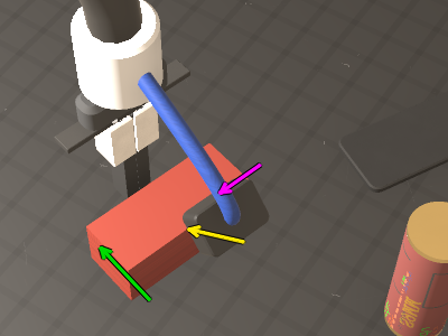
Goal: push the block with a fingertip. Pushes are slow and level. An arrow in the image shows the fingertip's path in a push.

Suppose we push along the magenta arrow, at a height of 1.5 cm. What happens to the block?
It slides along with almost no turn.
